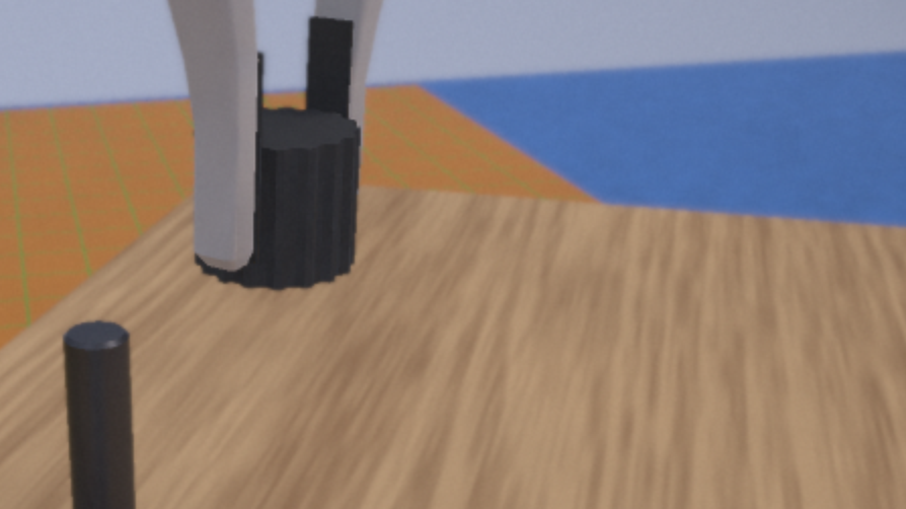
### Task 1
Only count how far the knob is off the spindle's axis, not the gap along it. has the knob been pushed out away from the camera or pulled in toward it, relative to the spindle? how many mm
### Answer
pushed out away from the camera, 17.8 mm

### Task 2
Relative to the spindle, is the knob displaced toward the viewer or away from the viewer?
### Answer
Away from the viewer

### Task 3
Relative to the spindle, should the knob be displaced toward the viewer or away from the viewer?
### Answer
Toward the viewer

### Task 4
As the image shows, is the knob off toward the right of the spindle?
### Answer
Yes
